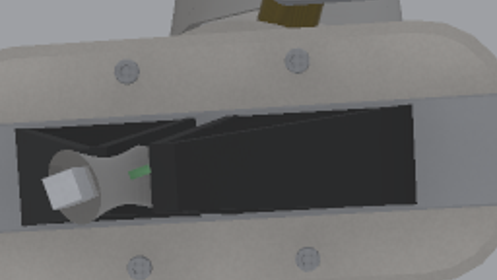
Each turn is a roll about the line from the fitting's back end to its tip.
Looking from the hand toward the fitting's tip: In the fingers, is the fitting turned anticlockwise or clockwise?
clockwise
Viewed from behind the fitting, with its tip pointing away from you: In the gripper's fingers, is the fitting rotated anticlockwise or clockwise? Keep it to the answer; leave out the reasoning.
clockwise
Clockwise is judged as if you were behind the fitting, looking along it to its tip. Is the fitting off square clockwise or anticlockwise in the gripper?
clockwise
